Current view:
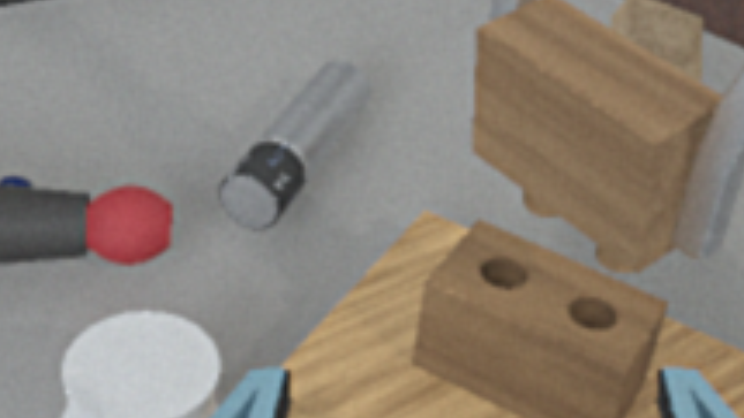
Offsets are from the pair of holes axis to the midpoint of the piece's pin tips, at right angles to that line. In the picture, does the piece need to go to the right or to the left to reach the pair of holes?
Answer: It needs to go to the left.
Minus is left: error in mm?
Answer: 3.3 mm
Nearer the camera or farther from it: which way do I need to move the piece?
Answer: Farther from it.
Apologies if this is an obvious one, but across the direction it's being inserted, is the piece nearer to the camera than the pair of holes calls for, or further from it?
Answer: nearer
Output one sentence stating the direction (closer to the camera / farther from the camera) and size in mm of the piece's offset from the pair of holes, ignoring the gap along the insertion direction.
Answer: The piece is 1.9 mm closer to the camera.
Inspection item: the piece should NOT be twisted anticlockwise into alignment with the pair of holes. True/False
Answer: False
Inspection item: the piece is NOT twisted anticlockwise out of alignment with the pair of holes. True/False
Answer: True
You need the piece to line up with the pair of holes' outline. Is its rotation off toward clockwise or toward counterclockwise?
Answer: It's off toward clockwise.
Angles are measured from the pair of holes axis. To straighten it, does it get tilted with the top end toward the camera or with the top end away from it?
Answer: Top away
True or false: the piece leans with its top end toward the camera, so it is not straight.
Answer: True
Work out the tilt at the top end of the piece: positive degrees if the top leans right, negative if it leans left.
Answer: -6°
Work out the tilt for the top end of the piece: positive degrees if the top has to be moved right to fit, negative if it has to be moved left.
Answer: +6°
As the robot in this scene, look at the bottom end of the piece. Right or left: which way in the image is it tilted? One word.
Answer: right
